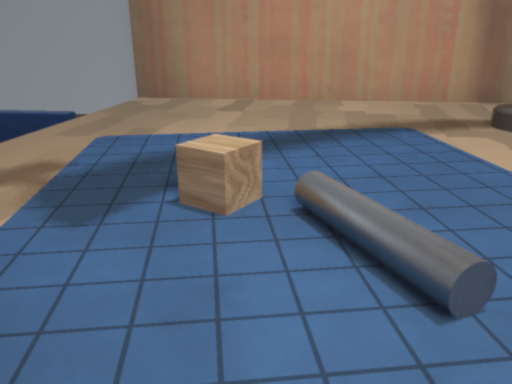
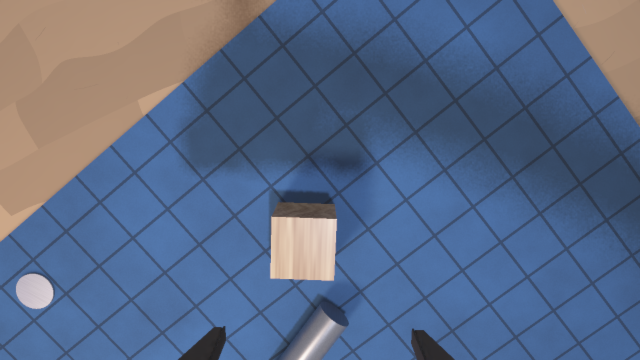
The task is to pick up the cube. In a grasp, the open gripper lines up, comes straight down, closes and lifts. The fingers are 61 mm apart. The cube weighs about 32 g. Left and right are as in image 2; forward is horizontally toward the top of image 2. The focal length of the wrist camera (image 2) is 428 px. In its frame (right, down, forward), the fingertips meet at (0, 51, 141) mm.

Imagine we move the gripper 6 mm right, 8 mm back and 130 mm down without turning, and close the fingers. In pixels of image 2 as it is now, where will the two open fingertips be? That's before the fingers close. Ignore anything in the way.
(280, 237) and (377, 238)

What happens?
A finger hits the cube on the way in.

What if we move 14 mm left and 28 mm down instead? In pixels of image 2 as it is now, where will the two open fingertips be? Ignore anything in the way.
(206, 296) and (361, 298)

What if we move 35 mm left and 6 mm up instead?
(109, 344) and (303, 346)
